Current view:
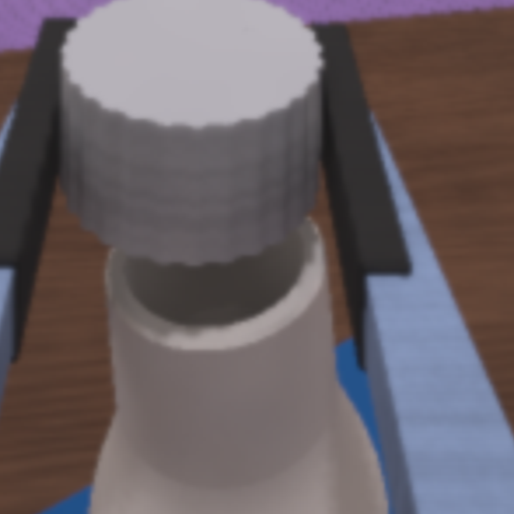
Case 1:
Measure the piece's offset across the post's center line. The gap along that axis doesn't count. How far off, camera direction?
3.4 mm too far from the camera.

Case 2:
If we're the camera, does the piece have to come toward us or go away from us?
toward us

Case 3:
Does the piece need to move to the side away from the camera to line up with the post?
No

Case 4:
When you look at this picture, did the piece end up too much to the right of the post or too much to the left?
left

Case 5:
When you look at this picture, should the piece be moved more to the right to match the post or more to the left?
right

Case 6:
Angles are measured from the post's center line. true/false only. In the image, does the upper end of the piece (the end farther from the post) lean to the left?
false

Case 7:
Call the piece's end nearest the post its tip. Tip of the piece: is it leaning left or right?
Left.
